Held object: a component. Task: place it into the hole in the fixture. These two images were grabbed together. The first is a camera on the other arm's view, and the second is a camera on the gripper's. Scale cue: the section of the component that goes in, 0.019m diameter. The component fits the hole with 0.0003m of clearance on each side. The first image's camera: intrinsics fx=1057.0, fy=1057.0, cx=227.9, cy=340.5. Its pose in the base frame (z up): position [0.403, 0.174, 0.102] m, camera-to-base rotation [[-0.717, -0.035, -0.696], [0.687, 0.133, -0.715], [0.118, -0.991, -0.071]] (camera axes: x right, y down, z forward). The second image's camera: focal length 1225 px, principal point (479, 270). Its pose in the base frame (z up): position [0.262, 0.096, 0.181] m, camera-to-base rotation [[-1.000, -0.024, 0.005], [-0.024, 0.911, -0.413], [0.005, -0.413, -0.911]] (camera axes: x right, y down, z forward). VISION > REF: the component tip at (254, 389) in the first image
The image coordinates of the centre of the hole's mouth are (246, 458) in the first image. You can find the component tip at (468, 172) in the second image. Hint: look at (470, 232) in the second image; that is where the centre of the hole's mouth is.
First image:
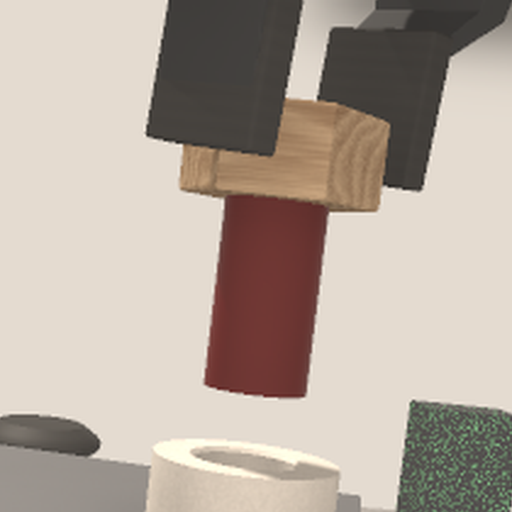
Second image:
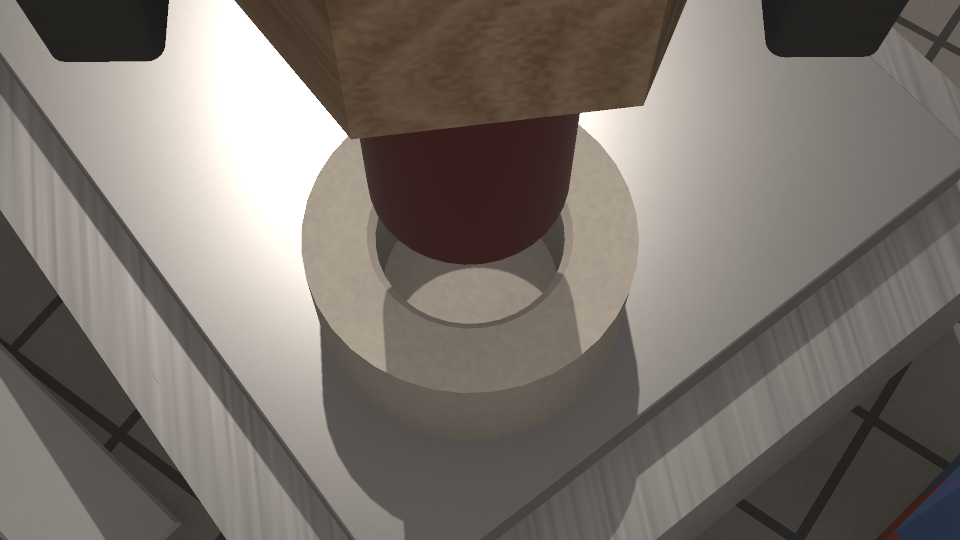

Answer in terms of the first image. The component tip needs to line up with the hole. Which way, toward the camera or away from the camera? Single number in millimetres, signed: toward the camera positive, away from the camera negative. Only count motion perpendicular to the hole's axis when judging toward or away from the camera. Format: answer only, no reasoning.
-0.1
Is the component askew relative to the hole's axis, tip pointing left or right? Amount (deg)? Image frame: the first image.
0°
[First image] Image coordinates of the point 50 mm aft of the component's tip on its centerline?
(287, 115)
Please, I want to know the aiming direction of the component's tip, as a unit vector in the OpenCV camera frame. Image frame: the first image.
[-0.12, 0.99, 0.07]
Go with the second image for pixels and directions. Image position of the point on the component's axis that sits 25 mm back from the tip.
(466, 10)
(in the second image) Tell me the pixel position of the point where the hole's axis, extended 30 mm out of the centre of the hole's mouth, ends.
(469, 68)
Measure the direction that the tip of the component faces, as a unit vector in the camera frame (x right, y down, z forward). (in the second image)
[0.00, 0.41, 0.91]
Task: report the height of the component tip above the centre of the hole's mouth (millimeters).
12.9 mm
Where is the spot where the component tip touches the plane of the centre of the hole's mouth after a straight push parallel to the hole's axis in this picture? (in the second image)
(469, 233)
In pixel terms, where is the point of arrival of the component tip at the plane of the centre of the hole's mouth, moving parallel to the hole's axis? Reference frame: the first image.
(246, 458)
